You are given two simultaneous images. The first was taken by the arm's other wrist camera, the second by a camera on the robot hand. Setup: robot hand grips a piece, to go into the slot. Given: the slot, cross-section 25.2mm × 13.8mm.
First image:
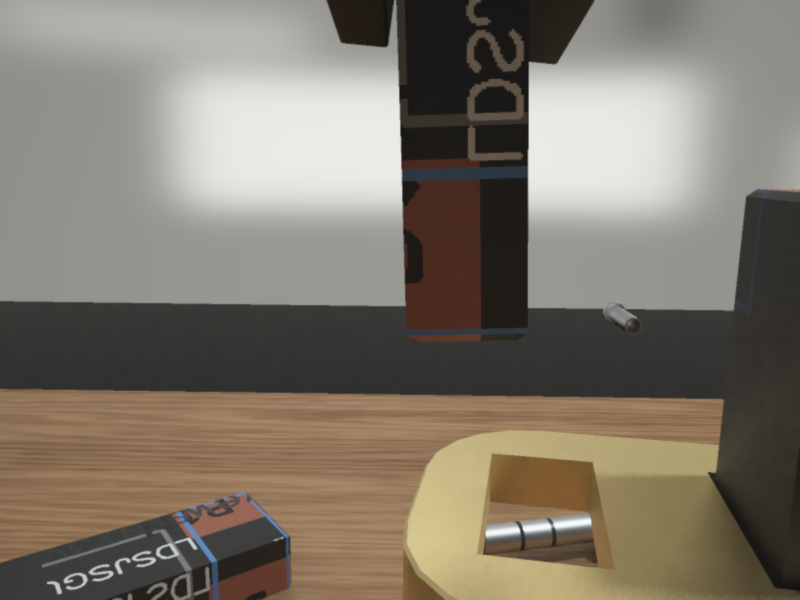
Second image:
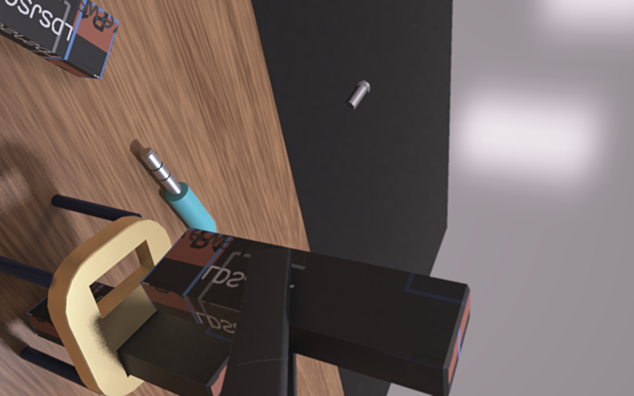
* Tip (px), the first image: (462, 318)
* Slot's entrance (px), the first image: (542, 501)
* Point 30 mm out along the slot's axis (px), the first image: (556, 253)
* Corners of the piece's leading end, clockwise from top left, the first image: (420, 301), (497, 299), (517, 340), (415, 342)
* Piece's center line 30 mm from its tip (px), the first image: (458, 48)
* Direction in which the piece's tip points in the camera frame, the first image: [0.03, 0.98, 0.19]
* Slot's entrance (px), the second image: (125, 277)
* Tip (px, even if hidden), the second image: (170, 267)
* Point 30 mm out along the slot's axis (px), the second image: (198, 300)
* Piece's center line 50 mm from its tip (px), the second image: (319, 304)
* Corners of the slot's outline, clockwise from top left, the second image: (88, 286), (146, 239), (156, 270), (102, 318)
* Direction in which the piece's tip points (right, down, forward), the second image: [-0.89, -0.13, 0.43]
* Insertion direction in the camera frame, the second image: [-0.90, -0.17, 0.41]
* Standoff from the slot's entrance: 22.0 mm
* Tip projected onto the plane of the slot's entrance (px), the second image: (117, 251)
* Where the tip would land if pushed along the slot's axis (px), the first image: (457, 490)
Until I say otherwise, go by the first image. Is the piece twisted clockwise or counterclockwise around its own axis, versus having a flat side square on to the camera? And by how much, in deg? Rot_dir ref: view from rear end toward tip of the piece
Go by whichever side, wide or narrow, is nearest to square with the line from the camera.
Counterclockwise, 2 degrees
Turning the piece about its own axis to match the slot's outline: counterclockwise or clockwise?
Clockwise
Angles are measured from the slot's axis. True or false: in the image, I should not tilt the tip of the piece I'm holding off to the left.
False
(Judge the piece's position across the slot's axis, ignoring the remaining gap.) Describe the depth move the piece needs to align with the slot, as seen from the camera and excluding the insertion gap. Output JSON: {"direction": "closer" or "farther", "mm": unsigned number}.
{"direction": "closer", "mm": 0.9}
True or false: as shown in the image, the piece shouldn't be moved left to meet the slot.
True
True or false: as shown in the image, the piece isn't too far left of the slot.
False
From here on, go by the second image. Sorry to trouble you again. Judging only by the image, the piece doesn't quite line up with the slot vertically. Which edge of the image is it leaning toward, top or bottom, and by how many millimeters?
Top, 7.1 mm
